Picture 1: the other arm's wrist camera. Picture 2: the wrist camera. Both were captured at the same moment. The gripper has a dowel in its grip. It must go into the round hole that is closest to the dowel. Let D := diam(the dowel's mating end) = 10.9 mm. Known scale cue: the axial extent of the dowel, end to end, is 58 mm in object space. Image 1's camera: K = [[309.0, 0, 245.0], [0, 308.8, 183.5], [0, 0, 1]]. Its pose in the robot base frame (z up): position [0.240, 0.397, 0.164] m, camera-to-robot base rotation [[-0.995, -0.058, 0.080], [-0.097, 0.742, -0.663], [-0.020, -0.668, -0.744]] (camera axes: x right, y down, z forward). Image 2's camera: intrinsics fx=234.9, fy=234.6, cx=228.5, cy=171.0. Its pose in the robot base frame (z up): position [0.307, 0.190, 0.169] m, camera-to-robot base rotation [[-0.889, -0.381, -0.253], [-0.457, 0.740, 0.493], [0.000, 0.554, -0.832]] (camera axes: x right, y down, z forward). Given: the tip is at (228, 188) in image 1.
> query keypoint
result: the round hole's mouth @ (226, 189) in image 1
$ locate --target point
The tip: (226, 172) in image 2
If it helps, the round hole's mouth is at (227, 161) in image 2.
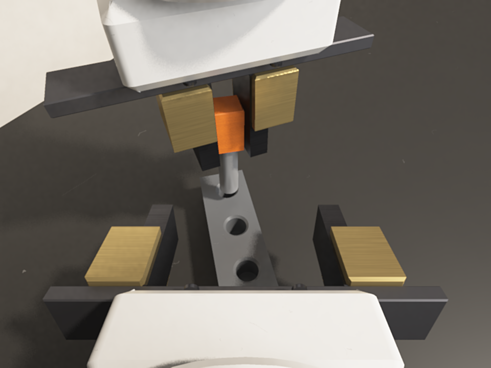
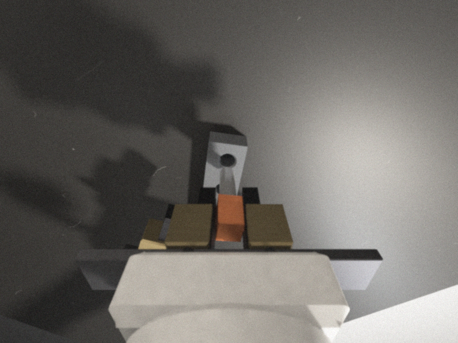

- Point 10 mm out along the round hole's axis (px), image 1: (225, 178)
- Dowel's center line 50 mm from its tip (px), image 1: (226, 118)
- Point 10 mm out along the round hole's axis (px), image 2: (227, 168)
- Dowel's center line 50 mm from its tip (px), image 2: (229, 221)
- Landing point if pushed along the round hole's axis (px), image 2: (227, 167)
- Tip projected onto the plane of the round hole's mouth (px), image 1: (229, 195)
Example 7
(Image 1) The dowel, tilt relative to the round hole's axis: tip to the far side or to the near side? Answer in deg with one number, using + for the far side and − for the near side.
-0.5
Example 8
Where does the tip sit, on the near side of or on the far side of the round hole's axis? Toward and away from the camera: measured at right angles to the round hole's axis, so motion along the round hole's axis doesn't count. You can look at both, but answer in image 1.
Near side
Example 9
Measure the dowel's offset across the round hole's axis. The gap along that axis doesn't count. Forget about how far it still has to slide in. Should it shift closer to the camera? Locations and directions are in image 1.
No
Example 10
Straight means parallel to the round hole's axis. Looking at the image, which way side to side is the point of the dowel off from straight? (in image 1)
Left
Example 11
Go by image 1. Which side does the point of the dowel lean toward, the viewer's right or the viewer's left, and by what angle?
The viewer's left, 1.9°
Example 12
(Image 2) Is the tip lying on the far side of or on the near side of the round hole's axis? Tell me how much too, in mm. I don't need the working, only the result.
Far side, 6 mm
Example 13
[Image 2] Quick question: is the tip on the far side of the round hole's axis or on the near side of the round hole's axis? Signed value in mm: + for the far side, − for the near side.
6
